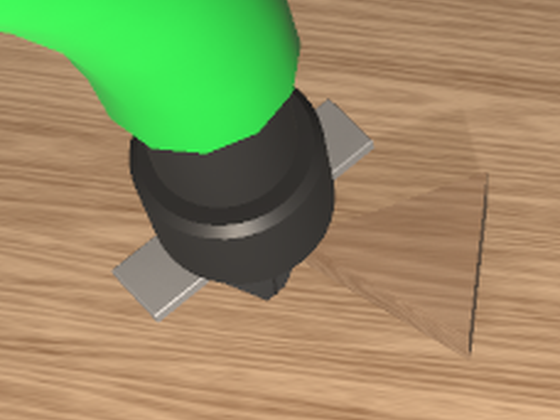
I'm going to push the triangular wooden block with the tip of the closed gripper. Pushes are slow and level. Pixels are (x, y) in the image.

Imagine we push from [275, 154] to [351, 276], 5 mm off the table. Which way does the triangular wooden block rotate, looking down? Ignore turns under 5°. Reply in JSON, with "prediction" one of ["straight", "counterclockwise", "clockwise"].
{"prediction": "counterclockwise"}
